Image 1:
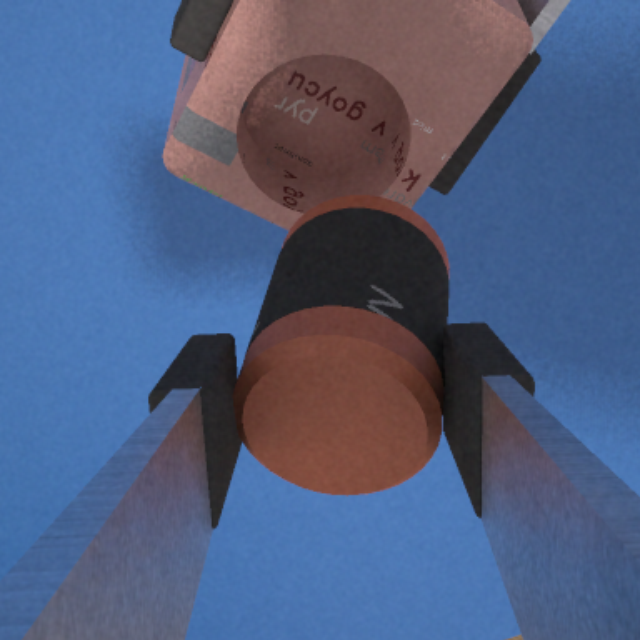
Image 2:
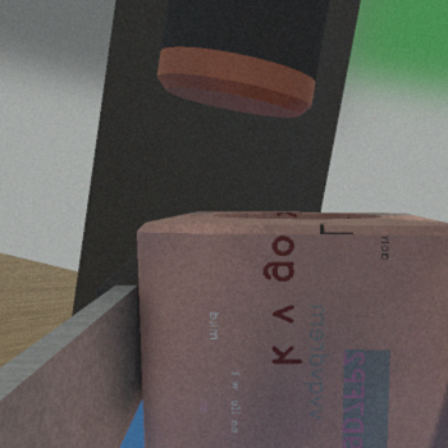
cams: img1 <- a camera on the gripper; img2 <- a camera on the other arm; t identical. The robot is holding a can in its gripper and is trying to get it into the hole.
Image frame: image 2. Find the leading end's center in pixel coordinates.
(233, 103)
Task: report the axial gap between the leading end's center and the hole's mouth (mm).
21.5 mm
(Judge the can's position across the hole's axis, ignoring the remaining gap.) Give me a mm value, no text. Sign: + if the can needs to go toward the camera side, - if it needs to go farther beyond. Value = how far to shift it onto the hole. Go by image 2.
8.5
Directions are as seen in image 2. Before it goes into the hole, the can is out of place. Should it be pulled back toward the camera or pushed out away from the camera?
Pulled back
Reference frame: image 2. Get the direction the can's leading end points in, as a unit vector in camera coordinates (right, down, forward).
[-0.17, 0.97, 0.16]
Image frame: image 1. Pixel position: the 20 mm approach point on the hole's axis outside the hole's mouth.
(325, 198)
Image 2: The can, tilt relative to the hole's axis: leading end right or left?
Left
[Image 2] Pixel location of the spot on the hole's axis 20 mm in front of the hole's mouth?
(297, 106)
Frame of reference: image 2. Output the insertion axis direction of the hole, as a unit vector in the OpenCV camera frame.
[-0.01, 0.99, 0.17]
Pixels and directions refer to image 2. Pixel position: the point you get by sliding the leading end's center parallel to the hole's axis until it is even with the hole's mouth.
(234, 213)
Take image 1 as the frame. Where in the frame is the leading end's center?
(364, 267)
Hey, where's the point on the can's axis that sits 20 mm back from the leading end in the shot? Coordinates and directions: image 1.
(352, 332)
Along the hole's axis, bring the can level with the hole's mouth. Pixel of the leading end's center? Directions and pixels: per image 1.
(359, 202)
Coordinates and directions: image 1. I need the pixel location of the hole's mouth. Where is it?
(323, 140)
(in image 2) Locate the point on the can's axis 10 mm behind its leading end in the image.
(241, 50)
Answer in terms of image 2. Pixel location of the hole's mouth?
(297, 215)
